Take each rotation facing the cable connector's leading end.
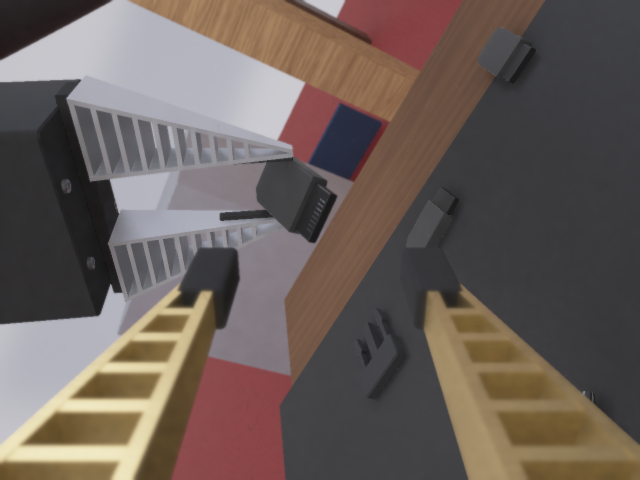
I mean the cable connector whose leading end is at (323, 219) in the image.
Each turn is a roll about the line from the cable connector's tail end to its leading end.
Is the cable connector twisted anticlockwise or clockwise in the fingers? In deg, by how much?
Clockwise, 29°

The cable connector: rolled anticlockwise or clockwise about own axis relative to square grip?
Clockwise
